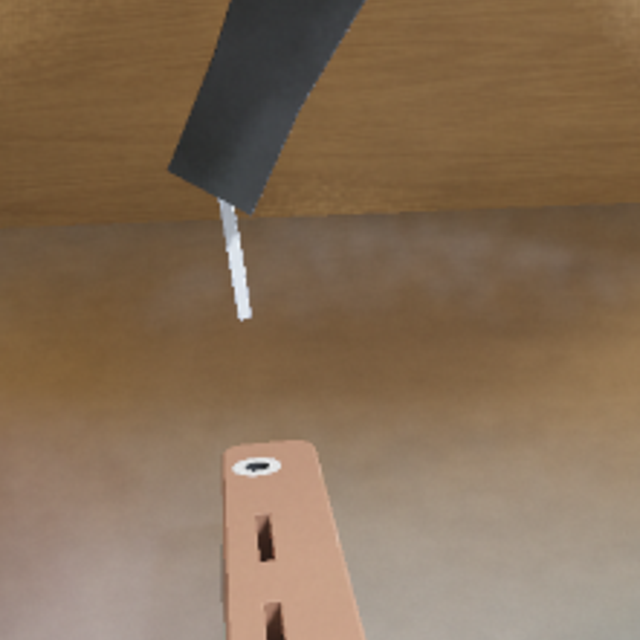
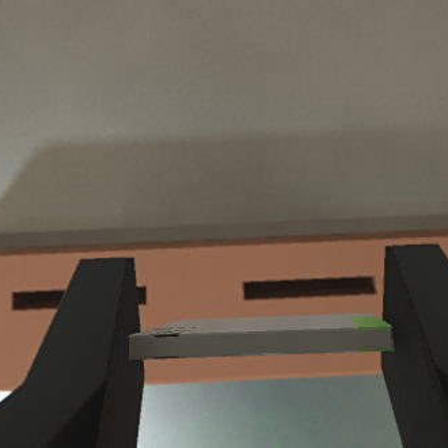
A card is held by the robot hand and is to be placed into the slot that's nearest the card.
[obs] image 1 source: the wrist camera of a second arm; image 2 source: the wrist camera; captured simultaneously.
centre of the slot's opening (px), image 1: (264, 536)
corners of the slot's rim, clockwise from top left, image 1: (255, 514), (269, 513), (274, 559), (259, 561)
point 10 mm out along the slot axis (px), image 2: (315, 291)
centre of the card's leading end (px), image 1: (242, 298)
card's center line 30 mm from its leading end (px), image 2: (260, 341)
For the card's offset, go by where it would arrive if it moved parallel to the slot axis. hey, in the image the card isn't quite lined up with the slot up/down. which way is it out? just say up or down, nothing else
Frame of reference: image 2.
down
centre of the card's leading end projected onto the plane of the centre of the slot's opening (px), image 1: (267, 553)
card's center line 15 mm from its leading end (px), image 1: (228, 215)
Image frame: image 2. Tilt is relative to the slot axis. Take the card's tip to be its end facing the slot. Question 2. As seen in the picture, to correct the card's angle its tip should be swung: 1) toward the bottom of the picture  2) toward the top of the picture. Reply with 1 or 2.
2
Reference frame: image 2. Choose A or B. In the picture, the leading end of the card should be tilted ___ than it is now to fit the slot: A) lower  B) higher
B
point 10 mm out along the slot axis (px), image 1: (260, 494)
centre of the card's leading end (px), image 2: (276, 325)
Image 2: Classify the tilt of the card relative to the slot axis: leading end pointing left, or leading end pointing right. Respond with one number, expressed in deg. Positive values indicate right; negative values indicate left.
6
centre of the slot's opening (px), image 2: (310, 287)
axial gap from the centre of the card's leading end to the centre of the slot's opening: 53.3 mm
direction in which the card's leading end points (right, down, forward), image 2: [0.09, 0.23, 0.97]
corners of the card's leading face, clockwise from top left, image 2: (182, 320), (371, 312), (372, 330), (182, 337)
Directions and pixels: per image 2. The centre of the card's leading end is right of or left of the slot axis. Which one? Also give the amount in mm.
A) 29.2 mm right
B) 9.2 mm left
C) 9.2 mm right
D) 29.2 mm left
B
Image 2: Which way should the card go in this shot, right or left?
It should go right.
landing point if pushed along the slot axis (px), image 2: (261, 291)
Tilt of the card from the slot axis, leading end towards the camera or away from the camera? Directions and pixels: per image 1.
away
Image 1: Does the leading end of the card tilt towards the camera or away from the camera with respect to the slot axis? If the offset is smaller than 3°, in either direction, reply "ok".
away
